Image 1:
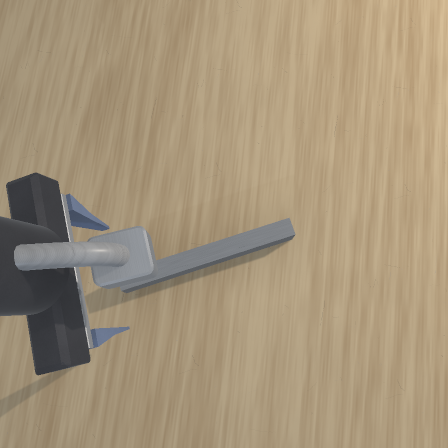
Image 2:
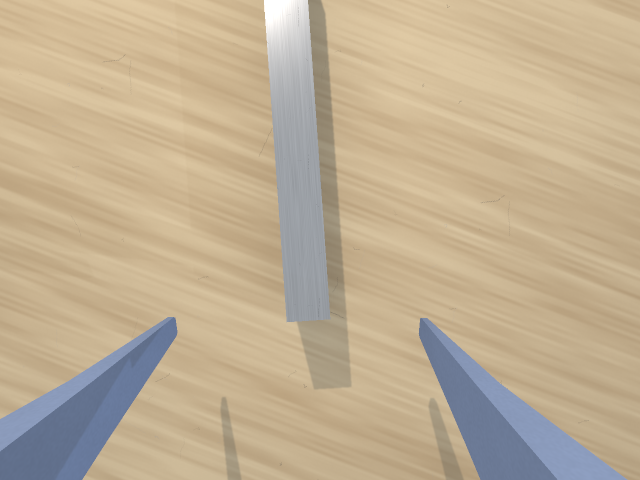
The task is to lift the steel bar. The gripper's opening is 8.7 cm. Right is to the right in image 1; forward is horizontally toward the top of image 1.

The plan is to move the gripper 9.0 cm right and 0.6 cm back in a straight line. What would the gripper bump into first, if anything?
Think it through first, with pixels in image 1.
Path of the gripper's tip: (115, 277) to (219, 285)
Height above the table: 2.8 cm to 2.7 cm
Nothing is in the way.
Answer: Nothing
